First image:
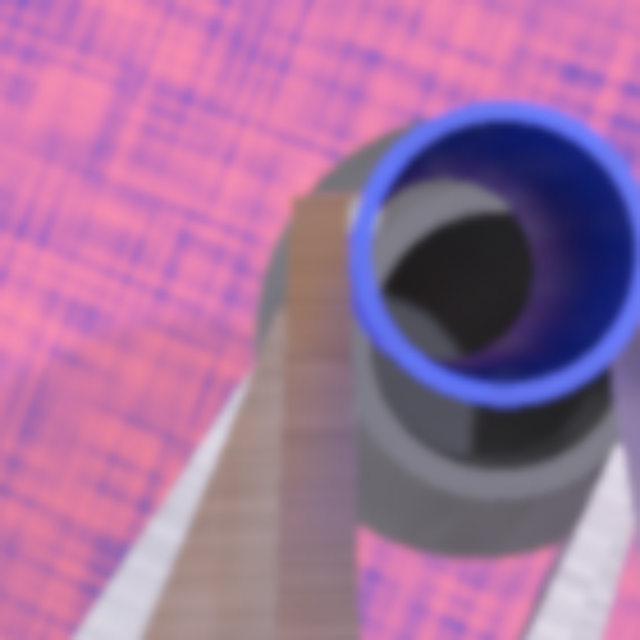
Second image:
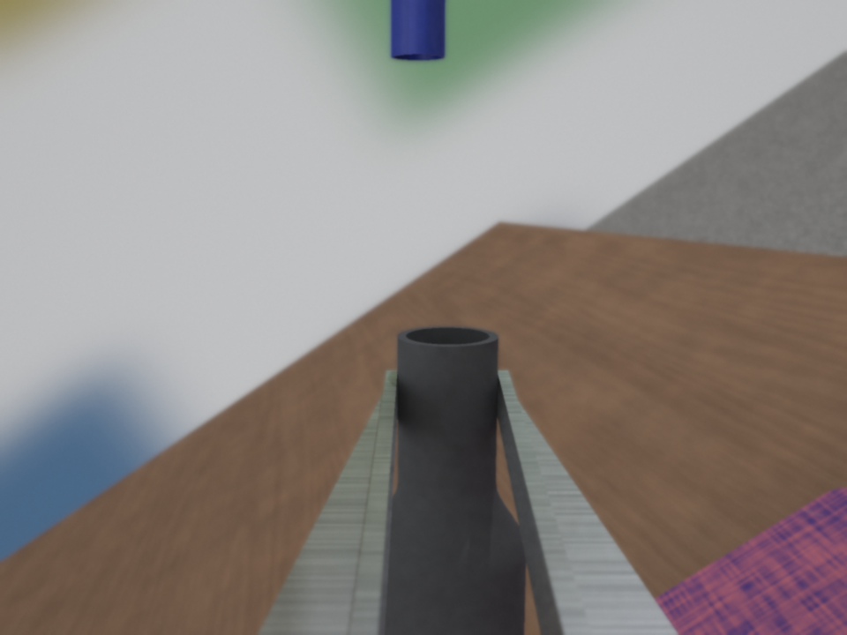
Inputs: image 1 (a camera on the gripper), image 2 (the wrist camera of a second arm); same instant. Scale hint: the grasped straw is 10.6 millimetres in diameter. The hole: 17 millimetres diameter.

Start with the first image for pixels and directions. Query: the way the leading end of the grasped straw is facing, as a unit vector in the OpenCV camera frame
[-0.01, 0.07, 1.00]
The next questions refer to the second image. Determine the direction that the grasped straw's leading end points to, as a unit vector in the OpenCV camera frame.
[0.00, 0.98, 0.18]
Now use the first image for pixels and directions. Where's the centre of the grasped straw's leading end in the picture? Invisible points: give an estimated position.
(445, 270)
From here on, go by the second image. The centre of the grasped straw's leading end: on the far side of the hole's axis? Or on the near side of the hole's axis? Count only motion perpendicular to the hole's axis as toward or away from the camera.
Far side
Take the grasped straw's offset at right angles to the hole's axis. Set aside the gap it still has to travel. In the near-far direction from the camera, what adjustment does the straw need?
Move it nearer the camera.
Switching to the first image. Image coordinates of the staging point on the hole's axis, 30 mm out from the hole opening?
(518, 343)
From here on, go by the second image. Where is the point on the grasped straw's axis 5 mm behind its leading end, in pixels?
(417, 30)
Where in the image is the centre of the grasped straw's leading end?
(417, 57)
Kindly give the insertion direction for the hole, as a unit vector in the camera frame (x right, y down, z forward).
[0.00, 0.98, 0.18]
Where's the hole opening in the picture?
(447, 335)
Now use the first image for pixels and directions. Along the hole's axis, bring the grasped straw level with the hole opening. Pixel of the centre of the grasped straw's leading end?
(425, 277)
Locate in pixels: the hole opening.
(499, 340)
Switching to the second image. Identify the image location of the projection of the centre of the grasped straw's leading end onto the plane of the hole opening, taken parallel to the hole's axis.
(418, 334)
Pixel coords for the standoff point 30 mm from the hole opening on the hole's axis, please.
(448, 186)
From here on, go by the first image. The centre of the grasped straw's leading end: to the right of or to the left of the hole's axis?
Left
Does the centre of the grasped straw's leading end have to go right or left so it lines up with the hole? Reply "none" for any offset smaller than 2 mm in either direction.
Right
